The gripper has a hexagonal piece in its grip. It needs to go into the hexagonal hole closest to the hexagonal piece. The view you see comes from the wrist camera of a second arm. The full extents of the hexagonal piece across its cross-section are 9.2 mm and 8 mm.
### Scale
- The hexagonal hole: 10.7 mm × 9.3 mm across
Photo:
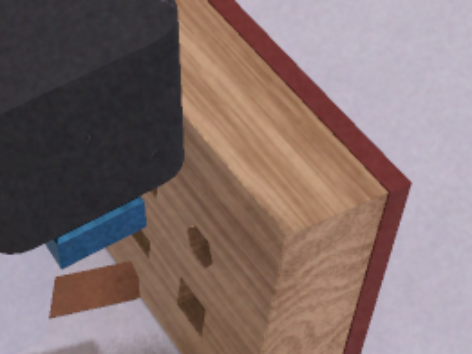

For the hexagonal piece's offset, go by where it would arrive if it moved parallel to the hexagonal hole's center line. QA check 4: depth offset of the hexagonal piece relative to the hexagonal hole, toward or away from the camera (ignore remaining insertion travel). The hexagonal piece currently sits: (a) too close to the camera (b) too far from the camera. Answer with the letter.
b
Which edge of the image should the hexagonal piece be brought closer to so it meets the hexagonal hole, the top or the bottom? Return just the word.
top
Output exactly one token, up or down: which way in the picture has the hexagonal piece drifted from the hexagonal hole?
down
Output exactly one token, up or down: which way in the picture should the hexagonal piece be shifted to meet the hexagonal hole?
up
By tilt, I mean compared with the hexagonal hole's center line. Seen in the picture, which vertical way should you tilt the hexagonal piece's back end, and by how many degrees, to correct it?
Down, 10°
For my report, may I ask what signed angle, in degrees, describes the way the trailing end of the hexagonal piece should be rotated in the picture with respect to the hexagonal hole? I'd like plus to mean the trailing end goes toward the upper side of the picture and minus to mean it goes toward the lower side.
-10°
